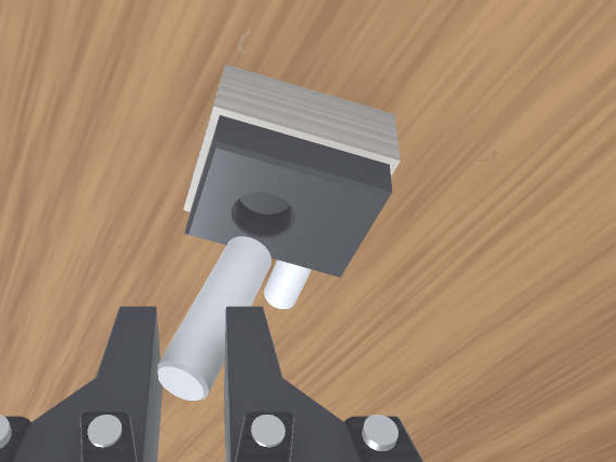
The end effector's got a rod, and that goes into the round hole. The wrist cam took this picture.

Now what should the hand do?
Tilt the rod's back end 14 degrees right, pivoting on its tip. Shift the rod 1.7 mm right and 2.6 mm closer to the camera. Then slide it straight in.

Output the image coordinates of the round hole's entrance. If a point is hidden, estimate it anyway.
(262, 215)

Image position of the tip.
(249, 252)

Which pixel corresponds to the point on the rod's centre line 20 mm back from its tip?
(213, 322)

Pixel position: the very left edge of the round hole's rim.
(233, 211)

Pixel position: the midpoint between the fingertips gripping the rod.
(192, 350)

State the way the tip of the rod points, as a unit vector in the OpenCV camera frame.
[0.40, -0.59, 0.71]

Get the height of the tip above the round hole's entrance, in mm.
9.1
